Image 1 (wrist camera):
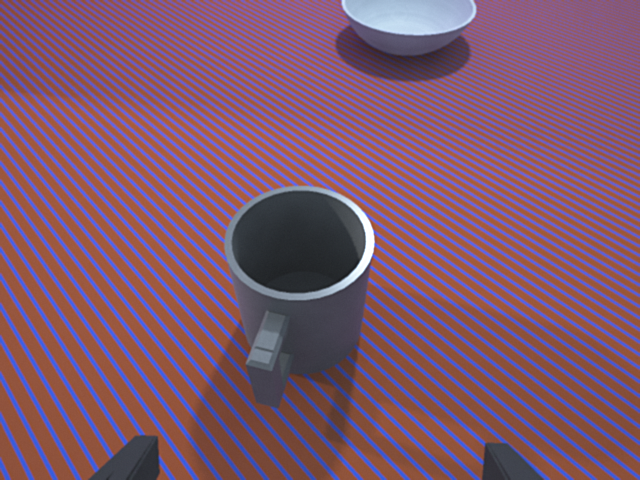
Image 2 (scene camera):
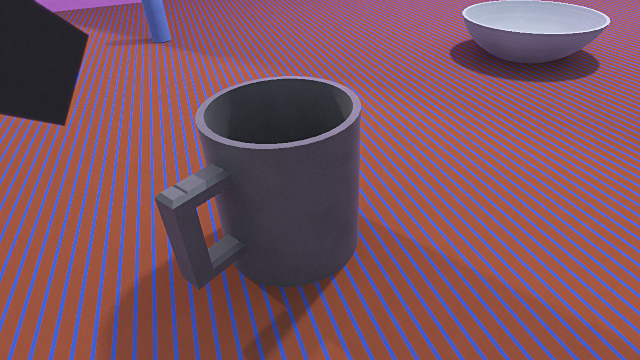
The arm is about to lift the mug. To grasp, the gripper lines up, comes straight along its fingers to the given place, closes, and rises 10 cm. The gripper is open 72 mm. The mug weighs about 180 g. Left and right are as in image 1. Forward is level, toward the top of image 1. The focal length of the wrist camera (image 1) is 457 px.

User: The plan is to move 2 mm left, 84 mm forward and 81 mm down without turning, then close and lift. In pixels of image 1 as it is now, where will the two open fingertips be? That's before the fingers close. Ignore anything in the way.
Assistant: (239, 314) and (390, 317)

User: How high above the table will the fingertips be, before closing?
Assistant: 62 mm

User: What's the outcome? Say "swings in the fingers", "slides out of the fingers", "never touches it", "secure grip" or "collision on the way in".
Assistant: secure grip

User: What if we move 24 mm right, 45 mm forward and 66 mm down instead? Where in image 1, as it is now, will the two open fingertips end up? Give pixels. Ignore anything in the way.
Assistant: (289, 380) and (471, 384)

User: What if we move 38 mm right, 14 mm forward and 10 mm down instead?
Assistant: (329, 406) and (607, 412)
